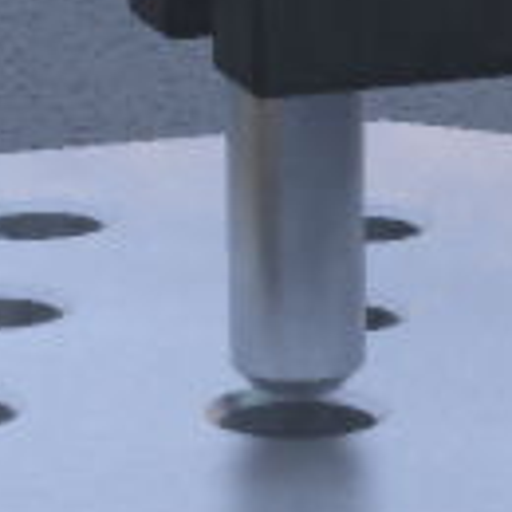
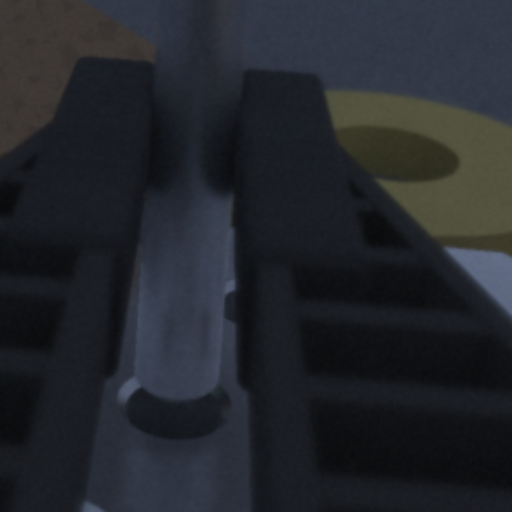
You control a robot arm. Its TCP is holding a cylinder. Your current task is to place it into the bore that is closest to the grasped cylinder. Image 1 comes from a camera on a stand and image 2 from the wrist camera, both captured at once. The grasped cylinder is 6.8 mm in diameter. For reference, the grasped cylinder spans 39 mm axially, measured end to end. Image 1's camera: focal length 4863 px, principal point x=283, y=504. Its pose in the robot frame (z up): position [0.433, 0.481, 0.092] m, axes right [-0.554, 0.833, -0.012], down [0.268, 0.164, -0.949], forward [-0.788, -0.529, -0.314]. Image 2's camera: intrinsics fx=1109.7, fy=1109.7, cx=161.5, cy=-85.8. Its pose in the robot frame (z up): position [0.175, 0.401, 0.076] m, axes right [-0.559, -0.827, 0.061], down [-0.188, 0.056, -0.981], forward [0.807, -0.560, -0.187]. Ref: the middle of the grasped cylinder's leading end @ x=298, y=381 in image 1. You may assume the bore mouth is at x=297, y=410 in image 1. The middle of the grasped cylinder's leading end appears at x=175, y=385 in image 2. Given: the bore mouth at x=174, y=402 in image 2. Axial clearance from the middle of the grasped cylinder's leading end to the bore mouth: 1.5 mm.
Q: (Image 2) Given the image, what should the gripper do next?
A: It's lined up and straight, so slide it straight in.
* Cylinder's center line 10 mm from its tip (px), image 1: x=295, y=186
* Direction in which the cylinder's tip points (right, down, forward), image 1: [0.01, 0.95, 0.31]
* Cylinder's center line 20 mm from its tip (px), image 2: x=192, y=153
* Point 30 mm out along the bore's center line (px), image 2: x=199, y=49
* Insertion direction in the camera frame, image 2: [-0.06, 0.98, 0.19]
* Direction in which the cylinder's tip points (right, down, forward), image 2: [-0.06, 0.98, 0.19]
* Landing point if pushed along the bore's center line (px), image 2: x=174, y=402
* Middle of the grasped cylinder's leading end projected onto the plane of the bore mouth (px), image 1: x=298, y=410
